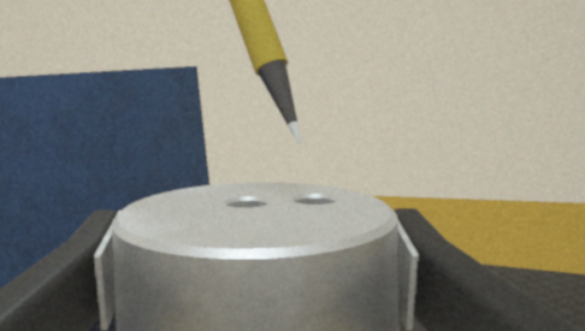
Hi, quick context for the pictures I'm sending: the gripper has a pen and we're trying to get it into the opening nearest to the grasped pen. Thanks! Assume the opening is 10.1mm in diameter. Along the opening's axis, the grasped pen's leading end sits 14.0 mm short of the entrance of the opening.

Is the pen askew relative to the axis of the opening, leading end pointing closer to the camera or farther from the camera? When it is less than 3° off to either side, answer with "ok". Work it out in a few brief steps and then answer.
If it were straight, the pen would be seen about 83° from end-on
It's seen about 104° from end-on
Its tail end leans 104 - 83 = 21° farther from the camera, so its leading end points closer to the camera
So: closer

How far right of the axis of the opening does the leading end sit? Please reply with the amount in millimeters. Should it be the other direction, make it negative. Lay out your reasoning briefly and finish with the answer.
Leading end at (299, 143), opening at (314, 199)
Gap along the axis ≈ 14.0 mm
Pushed straight in, it lands at (301, 202)
Its miss has a component of 13.5 px left
Scale that way ≈ 4.23 px/mm
Offset = 13.5 / 4.23 = 3.2 mm
So: -3.2

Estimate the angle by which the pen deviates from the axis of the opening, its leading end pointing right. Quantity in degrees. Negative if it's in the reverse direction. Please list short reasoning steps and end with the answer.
Leading end at (299, 143)
30 mm back along its center line: (259, 34)
If it were straight, that would be at (296, 13)
The difference has a component of 40.0 px left
At about 4.15 px/mm, that's 40.0 / 4.15 = 9.6 mm
Its tail end leans asin(9.6 / 30) = 19° that way, so its leading end points right
So: 19

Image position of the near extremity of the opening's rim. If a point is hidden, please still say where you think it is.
(315, 203)

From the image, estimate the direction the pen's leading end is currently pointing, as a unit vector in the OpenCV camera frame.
[0.30, 0.89, -0.33]
